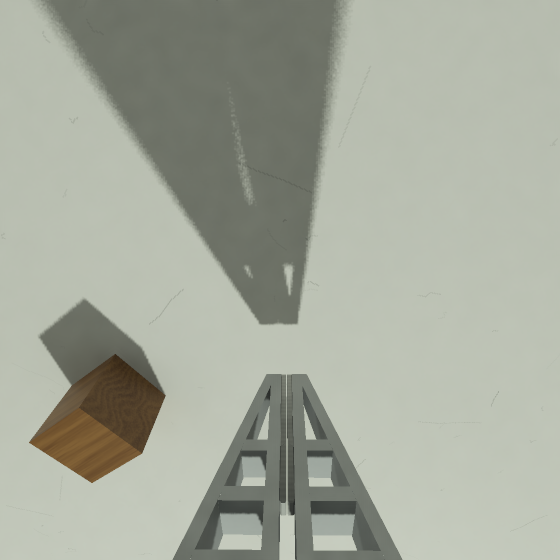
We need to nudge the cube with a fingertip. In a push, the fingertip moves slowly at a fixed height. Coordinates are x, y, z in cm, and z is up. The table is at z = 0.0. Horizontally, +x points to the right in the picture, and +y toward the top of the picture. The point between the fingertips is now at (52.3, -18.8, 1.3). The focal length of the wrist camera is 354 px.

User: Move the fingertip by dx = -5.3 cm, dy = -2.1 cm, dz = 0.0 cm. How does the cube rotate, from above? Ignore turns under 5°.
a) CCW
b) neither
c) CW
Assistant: c
